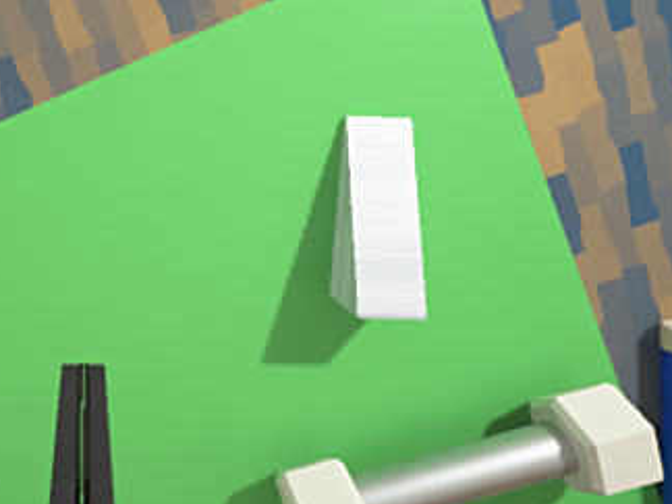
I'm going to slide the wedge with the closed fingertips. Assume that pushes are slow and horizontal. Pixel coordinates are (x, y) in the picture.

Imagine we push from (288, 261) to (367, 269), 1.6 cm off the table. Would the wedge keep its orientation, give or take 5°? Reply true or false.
false

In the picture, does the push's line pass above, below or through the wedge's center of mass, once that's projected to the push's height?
Below it

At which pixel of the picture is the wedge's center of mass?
(376, 238)

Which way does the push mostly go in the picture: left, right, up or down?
right
